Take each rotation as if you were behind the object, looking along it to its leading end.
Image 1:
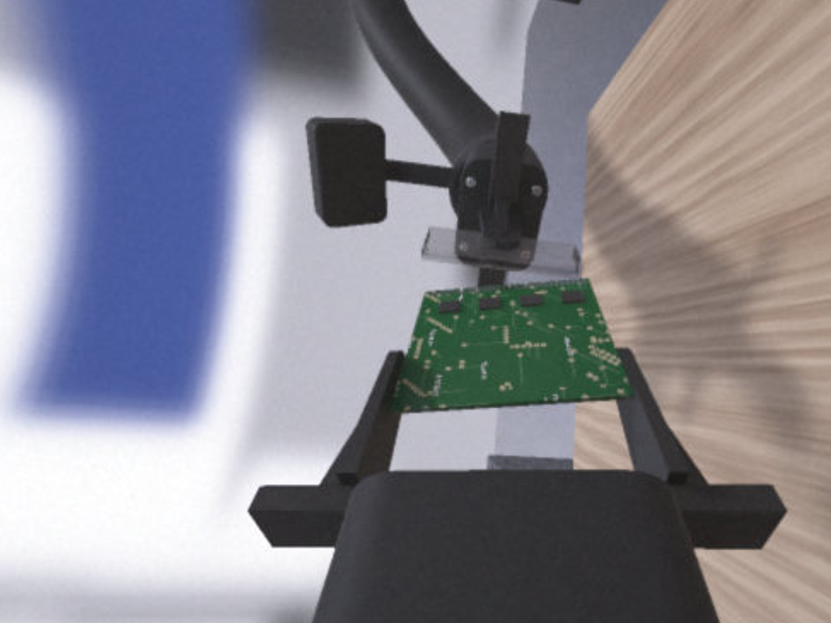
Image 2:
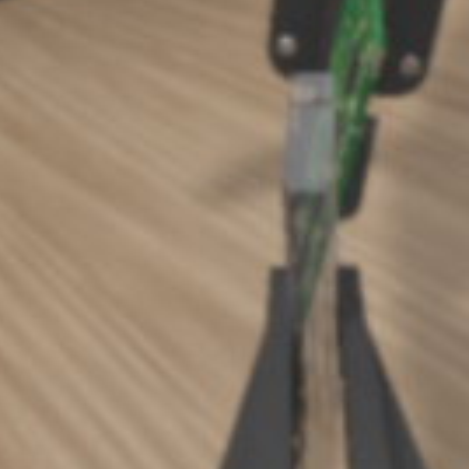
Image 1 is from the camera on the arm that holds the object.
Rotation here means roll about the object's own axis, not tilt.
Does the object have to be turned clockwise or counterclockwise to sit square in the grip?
Clockwise
